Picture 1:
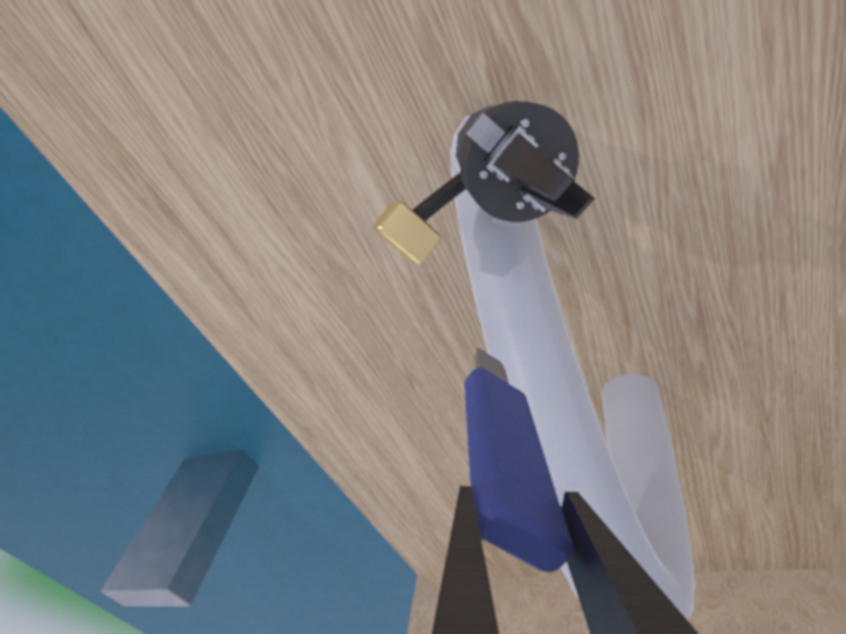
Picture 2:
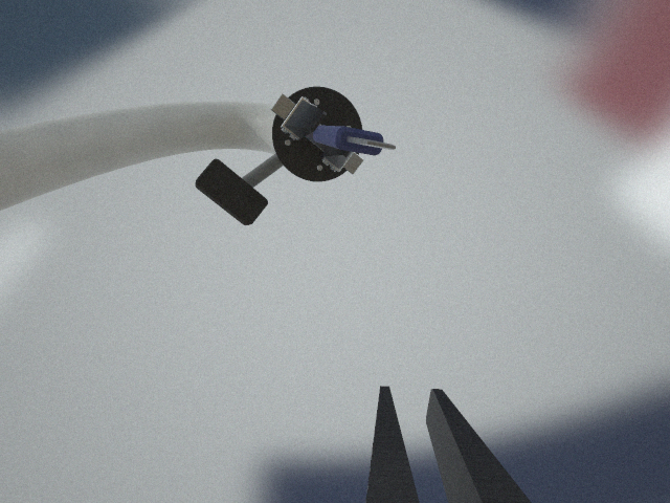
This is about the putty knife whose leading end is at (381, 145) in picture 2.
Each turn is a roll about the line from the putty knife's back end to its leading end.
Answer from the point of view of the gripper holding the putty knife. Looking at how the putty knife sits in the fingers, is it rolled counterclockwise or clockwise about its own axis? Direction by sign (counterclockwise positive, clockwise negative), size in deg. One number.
-28
